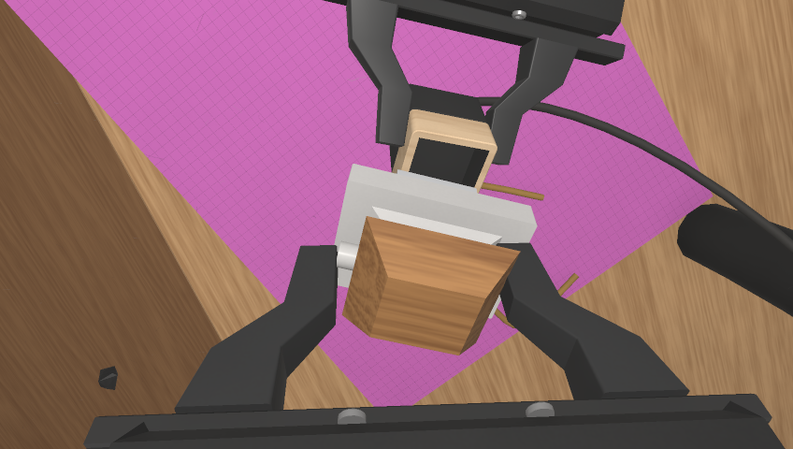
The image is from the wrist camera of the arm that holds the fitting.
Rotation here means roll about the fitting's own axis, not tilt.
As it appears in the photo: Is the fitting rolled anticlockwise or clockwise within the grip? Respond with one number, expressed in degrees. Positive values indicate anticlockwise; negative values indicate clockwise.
-12
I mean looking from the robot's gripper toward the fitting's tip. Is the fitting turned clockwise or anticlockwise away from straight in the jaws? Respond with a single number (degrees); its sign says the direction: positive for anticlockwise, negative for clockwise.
-12
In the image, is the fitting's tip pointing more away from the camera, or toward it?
Away
